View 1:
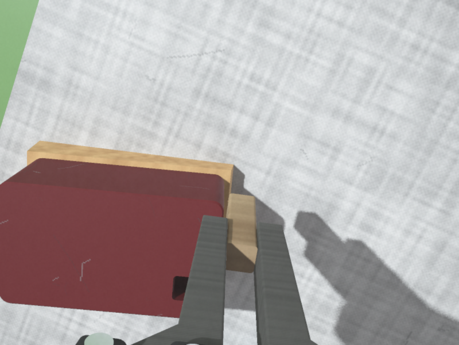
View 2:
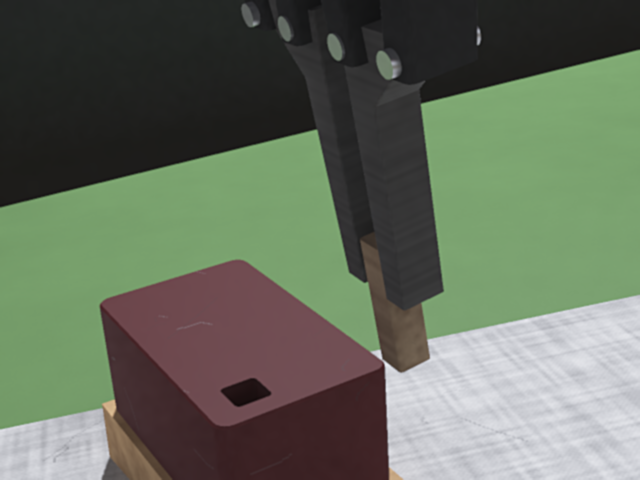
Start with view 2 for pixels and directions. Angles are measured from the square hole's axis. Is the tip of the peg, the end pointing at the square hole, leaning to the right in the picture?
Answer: Yes
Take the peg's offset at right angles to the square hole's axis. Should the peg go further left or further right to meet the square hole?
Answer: left
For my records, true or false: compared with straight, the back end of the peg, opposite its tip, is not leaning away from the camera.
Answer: True
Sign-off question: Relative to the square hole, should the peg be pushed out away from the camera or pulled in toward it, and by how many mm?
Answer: In toward the camera, 2.8 mm
